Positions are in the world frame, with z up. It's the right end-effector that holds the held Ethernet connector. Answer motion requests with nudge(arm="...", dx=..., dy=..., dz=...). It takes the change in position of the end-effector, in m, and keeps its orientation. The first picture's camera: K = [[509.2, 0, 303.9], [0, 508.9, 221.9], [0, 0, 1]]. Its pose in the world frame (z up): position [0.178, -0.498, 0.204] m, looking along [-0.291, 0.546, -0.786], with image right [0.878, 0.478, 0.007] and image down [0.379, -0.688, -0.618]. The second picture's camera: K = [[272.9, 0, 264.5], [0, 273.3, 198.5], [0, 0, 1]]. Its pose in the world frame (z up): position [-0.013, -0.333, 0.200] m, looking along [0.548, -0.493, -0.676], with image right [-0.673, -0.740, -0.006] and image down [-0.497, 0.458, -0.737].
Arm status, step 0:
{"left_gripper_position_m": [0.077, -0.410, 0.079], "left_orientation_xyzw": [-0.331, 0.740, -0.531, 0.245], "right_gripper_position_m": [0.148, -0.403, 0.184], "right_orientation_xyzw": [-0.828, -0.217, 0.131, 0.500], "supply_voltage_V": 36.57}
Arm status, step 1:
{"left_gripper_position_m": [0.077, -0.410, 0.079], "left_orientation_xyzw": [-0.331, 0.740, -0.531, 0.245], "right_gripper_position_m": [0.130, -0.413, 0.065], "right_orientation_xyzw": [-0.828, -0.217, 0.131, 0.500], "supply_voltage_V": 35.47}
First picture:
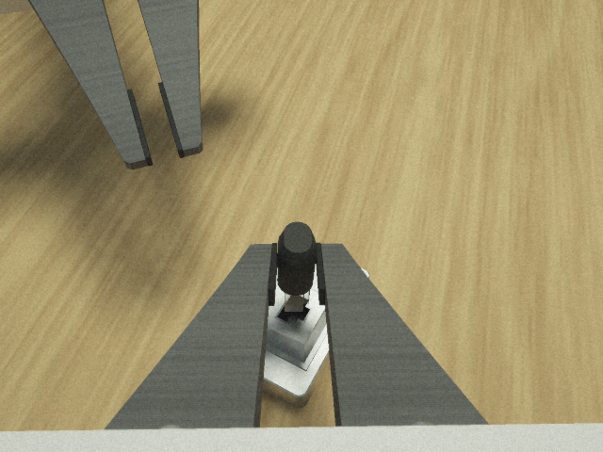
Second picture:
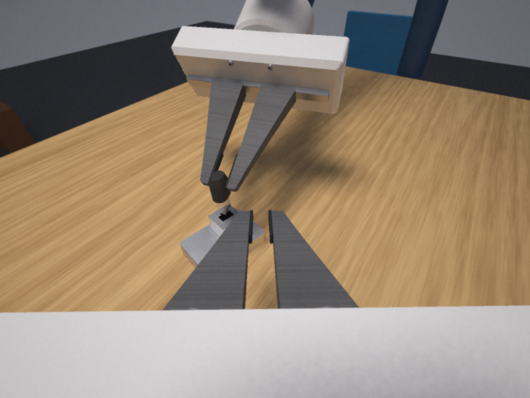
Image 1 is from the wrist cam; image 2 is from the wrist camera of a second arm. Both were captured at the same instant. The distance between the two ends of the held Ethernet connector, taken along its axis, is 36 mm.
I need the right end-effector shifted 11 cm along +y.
nudge(arm="right", dx=0.000, dy=0.110, dz=0.000)

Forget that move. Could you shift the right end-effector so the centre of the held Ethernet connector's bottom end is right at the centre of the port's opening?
nudge(arm="right", dx=0.000, dy=0.000, dz=-0.008)

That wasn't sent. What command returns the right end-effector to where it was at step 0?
nudge(arm="right", dx=0.018, dy=0.010, dz=0.119)
